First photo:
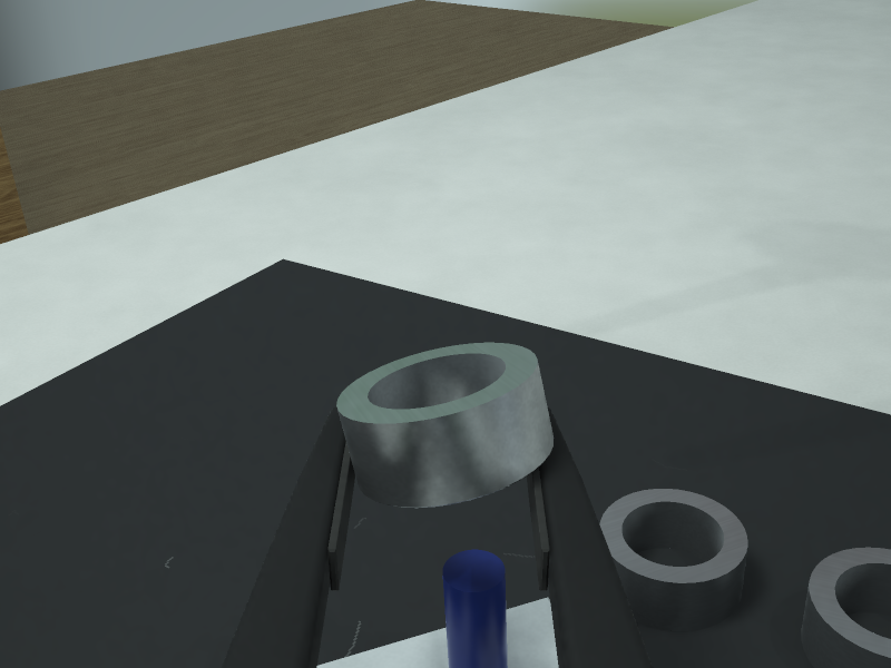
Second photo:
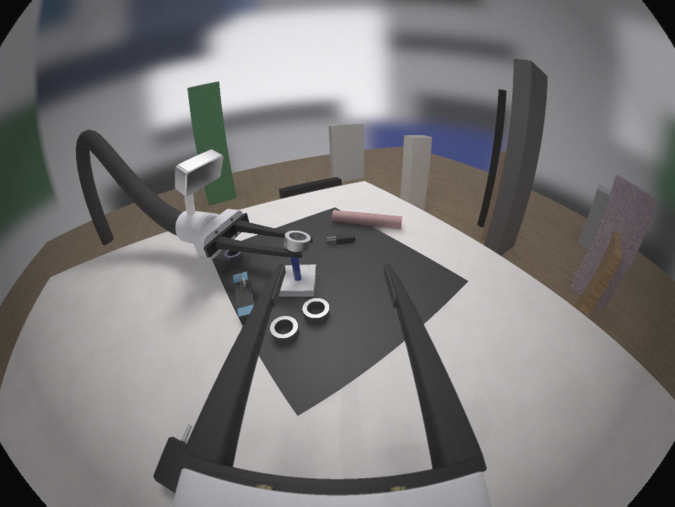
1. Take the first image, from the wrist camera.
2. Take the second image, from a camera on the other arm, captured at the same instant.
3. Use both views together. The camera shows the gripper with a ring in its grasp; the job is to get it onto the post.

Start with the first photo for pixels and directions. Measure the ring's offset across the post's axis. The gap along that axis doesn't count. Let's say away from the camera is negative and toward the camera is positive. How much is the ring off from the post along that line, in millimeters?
-4.0 mm
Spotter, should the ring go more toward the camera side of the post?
Yes
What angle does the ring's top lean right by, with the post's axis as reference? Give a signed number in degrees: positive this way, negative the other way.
-10
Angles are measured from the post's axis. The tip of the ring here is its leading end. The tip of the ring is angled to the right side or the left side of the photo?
It is angled to the right side.
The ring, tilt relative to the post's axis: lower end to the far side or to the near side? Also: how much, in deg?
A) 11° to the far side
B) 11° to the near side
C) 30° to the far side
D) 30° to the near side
B
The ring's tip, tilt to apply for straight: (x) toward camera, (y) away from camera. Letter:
y
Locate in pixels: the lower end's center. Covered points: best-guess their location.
(455, 458)
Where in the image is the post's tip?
(473, 570)
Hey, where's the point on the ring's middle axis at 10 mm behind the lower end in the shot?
(440, 397)
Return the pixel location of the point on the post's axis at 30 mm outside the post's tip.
(466, 405)
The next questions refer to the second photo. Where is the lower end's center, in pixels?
(296, 246)
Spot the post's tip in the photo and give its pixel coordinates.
(294, 258)
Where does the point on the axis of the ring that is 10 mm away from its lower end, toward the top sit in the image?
(297, 238)
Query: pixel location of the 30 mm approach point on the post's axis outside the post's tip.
(291, 237)
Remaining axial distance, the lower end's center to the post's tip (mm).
18.2 mm
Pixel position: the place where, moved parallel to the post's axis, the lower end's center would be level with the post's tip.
(298, 258)
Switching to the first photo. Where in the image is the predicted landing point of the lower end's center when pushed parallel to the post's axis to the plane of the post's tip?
(460, 553)
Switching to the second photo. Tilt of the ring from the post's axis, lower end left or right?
left
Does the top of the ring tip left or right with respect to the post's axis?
right
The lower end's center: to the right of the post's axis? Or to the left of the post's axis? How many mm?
right, 4.4 mm
